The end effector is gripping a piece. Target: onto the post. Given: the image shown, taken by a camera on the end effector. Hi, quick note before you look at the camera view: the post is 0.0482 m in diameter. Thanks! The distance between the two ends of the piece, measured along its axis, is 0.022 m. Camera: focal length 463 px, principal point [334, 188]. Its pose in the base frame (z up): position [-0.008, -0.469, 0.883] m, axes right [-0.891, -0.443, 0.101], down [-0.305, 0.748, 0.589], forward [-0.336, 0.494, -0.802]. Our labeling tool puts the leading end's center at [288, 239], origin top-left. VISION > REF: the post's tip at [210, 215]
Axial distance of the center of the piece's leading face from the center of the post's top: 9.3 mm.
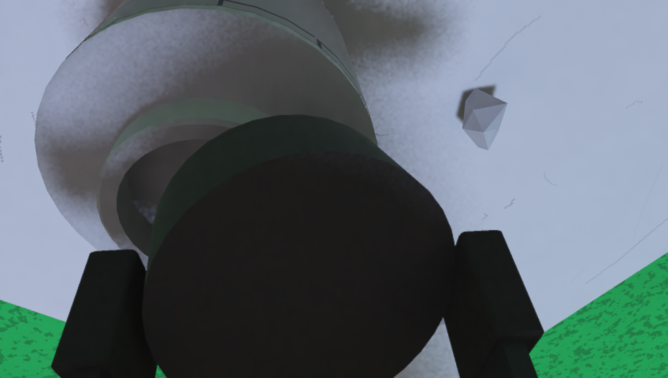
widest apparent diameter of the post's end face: 214 px
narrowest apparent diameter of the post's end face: 160 px
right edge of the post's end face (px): [312, 221]
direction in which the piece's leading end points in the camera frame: [-0.28, -0.39, 0.88]
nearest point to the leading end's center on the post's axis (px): [205, 243]

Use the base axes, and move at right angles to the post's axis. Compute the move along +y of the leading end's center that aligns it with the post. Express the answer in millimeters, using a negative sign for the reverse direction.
7

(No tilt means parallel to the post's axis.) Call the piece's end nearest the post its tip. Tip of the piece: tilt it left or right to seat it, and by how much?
Right by 8°

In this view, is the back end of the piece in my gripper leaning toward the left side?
No

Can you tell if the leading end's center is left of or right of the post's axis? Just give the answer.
right

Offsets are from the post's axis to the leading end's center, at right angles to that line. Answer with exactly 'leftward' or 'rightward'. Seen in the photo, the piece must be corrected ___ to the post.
leftward

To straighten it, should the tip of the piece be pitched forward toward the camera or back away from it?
The tip should be pitched forward toward the camera.

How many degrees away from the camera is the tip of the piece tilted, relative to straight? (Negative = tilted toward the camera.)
13°

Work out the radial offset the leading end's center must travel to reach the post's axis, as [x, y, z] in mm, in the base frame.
[15.7, 7.4, 0.0]

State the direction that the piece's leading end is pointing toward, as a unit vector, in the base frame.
[0.07, 0.26, -0.96]
